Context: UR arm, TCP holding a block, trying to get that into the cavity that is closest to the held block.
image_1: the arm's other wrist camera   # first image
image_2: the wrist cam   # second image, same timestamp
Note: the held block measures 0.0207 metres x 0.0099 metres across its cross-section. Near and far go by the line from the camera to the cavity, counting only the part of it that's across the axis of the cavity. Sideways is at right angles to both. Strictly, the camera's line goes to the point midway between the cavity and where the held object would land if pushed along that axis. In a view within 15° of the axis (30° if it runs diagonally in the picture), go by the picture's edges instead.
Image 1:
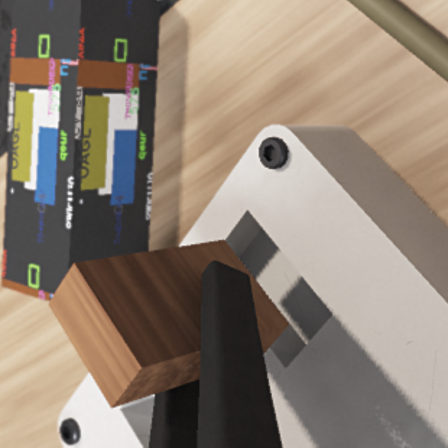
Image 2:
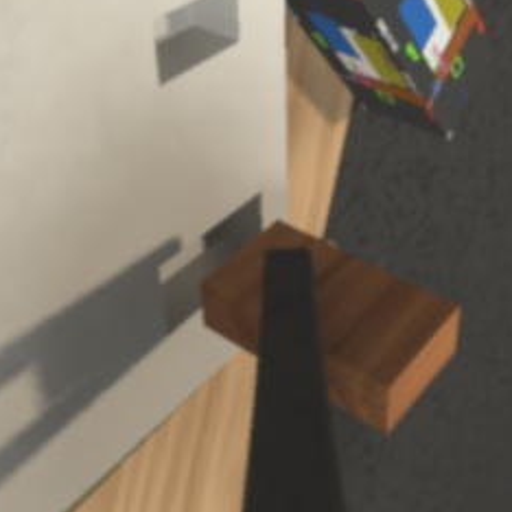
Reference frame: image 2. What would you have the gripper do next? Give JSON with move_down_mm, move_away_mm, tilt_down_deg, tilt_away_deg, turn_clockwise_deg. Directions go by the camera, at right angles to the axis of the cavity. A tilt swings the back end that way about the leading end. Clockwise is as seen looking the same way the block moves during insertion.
{"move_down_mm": 0.8, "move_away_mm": 1.1, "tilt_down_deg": 0, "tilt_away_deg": 0, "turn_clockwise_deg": 0}
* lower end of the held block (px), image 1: (242, 297)
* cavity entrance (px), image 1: (266, 287)
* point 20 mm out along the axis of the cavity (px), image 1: (196, 303)
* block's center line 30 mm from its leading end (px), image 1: (125, 326)
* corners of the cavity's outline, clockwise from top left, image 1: (247, 209), (333, 314), (285, 368), (207, 263)
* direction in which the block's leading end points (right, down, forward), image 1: [0.66, 0.01, 0.75]
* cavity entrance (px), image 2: (215, 261)
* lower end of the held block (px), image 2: (241, 270)
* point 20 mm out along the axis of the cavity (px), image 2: (303, 309)
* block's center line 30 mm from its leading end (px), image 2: (385, 348)
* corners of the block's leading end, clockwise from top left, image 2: (199, 281), (277, 218), (278, 261), (203, 325)
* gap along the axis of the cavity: 6.4 mm
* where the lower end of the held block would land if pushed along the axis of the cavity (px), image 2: (214, 256)
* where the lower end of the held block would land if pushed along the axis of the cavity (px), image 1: (262, 292)
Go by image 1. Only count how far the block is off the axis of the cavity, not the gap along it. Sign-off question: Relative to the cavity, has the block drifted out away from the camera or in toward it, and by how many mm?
Out away from the camera, 1.1 mm
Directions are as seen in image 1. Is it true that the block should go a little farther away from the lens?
No
